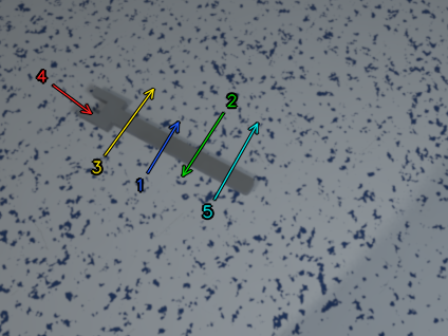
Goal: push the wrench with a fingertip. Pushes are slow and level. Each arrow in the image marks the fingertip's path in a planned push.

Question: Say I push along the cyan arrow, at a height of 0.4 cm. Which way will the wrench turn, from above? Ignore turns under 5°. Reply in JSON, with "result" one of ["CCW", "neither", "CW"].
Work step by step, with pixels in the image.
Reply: The push goes from (214, 199) to (257, 123).
In the image, it goes mostly up.
The center of mass is at (158, 139).
The push's line passes right of the center of mass.
Pushing up, right of the center of mass, turns it counterclockwise.
Answer: {"result": "CCW"}
